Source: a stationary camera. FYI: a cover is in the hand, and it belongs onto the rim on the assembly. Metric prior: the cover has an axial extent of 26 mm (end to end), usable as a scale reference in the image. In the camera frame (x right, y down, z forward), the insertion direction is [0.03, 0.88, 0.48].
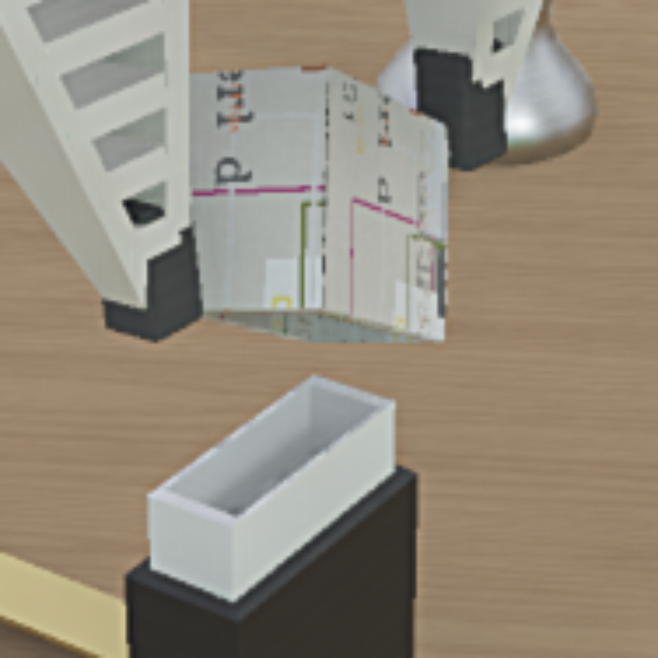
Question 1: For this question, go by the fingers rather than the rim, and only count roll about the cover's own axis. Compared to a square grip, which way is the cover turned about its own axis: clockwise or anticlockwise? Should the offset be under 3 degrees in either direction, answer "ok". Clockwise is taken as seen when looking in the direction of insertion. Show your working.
Across its leading end, its midline runs from (244,328) to (387,327)
Square in the fingers, that would run from (260,331) to (371,324)
So it's rolled about 22° anticlockwise
Final answer: Anticlockwise
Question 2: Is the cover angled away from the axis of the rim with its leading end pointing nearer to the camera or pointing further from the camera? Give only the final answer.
Nearer
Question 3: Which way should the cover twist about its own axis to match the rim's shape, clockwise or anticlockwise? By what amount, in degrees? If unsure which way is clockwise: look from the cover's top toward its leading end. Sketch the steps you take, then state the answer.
Across its leading end, its midline runs from (244,328) to (387,327)
Matched to the rim, that would run from (251,330) to (380,325)
So it's rolled about 11° anticlockwise
Final answer: Clockwise, 11 degrees
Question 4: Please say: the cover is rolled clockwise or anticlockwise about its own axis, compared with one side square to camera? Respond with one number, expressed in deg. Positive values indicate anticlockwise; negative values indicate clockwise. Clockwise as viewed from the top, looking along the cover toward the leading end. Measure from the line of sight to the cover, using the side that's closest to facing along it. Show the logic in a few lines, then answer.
Across its leading end, its midline runs from (244,328) to (387,327)
Square to the camera, that would run from (237,326) to (391,330)
So it's rolled about 22° clockwise
Final answer: -22
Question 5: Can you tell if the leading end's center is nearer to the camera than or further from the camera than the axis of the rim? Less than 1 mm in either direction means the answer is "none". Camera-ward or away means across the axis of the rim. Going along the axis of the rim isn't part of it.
Further
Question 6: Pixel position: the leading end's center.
(314,328)
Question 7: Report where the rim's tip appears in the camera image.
(275,447)
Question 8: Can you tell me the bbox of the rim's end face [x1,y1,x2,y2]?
[147, 374, 394, 527]
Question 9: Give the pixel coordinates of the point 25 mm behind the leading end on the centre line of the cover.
(320,107)
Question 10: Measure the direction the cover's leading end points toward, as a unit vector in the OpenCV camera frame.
[-0.03, 1.00, -0.08]
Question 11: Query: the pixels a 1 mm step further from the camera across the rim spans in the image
4.5
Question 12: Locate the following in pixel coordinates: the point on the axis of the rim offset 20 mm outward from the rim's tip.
(273,291)
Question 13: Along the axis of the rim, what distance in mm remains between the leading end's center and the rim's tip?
13.7 mm
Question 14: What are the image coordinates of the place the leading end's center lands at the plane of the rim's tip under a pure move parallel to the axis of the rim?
(314,433)
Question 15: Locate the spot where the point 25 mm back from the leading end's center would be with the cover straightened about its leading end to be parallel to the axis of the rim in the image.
(314,122)
